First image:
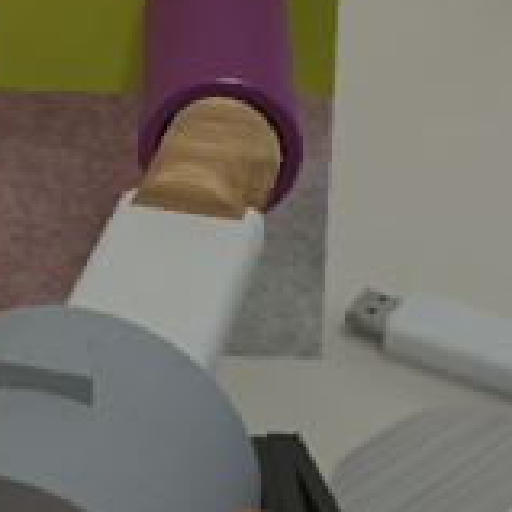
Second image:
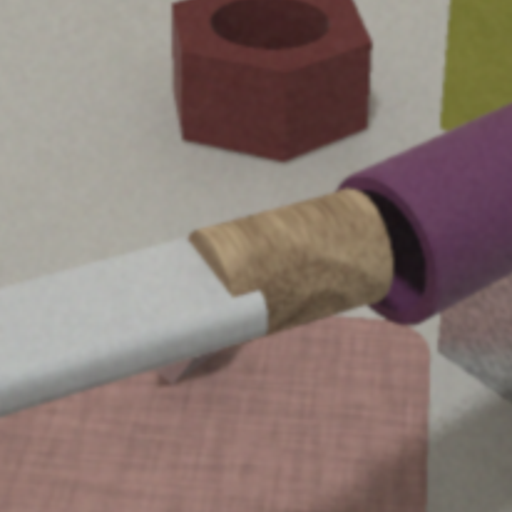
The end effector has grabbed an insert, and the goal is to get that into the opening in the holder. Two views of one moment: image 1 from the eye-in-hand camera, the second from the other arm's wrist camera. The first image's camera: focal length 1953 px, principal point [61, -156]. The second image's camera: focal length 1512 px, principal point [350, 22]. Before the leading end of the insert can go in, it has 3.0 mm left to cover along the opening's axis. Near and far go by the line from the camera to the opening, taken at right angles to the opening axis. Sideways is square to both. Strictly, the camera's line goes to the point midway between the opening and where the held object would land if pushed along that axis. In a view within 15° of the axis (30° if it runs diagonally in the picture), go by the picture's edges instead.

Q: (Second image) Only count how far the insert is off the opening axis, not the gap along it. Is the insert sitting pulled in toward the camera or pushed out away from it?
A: Pulled in toward the camera, 1.9 mm.
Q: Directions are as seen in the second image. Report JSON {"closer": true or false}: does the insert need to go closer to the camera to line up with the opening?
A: {"closer": false}
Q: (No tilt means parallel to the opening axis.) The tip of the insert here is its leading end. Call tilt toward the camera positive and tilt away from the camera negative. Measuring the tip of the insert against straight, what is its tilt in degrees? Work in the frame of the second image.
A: +10°
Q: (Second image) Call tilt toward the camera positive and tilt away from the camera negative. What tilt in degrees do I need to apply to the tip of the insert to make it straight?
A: -10°
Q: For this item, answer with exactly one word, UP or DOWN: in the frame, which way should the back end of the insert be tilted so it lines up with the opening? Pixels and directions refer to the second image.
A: DOWN
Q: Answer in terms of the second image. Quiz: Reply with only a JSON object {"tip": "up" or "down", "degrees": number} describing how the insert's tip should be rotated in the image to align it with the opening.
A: {"tip": "up", "degrees": 9}
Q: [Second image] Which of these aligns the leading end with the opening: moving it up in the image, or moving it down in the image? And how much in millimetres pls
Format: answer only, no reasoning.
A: 1.4 mm down
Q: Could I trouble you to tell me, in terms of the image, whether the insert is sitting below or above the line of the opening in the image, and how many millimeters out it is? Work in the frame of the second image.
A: Above, 1.4 mm
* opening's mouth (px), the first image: [220, 154]
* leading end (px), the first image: [224, 148]
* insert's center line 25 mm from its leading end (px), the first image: [170, 269]
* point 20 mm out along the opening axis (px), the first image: [223, 249]
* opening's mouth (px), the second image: [381, 250]
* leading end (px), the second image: [365, 244]
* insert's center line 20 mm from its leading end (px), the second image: [199, 292]
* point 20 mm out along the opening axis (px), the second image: [243, 319]
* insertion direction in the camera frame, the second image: [0.74, -0.27, 0.62]
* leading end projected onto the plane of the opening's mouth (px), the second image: [384, 234]
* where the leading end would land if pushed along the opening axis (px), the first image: [224, 135]
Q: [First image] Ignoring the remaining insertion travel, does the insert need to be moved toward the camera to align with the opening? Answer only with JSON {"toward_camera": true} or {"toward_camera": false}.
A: {"toward_camera": false}
